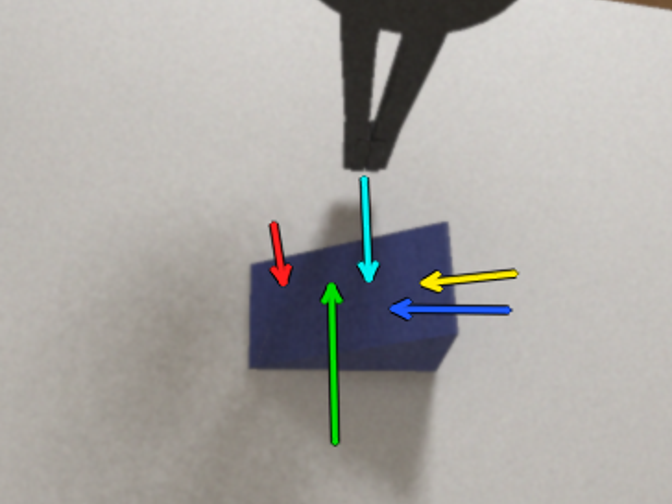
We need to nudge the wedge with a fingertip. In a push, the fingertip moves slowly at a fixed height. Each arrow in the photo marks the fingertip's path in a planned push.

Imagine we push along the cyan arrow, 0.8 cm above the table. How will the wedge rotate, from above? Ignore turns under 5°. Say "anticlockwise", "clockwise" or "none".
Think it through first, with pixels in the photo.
The push goes from [364, 178] to [368, 278].
In the photo, it goes mostly down.
The center of mass is at [371, 304]. Projected to the push's height, it's at [369, 310].
The push's line passes through the center of mass.
Pushing down, through the center of mass, slides it with almost no turn.
Answer: none
